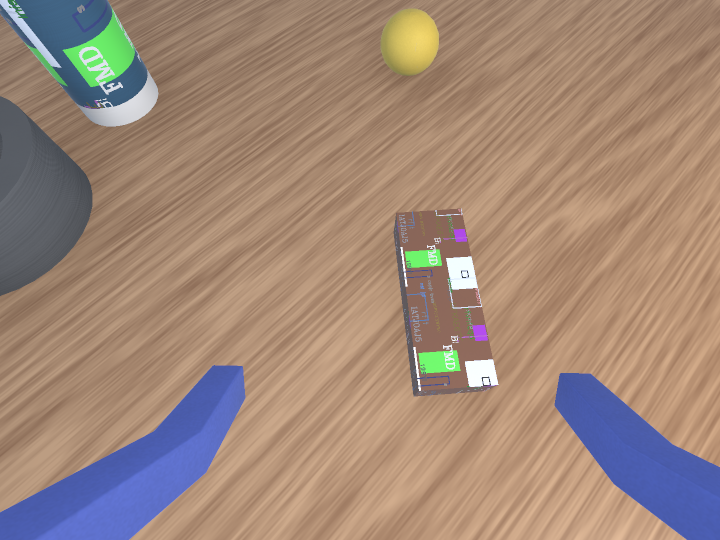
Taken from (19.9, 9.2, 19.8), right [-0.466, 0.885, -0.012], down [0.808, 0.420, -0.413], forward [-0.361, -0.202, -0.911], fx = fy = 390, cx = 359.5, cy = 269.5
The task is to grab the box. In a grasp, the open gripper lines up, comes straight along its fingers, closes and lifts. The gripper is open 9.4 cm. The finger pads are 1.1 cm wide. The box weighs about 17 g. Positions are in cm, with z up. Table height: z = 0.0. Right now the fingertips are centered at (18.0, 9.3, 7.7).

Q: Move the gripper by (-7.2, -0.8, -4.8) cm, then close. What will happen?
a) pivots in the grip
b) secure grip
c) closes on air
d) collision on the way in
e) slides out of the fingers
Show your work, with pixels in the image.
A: Open fingertips: (343, 255) and (539, 258)
Their height above the table: 2.9 cm
Way in: clear.
Between the pads: nothing. They close 0.5 cm short of it.
Answer: c

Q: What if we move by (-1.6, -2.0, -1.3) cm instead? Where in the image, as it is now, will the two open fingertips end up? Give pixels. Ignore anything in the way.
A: (235, 320) and (499, 325)

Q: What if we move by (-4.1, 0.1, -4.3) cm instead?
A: (326, 313) and (541, 318)

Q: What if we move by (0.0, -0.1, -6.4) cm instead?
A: (282, 402) and (490, 407)
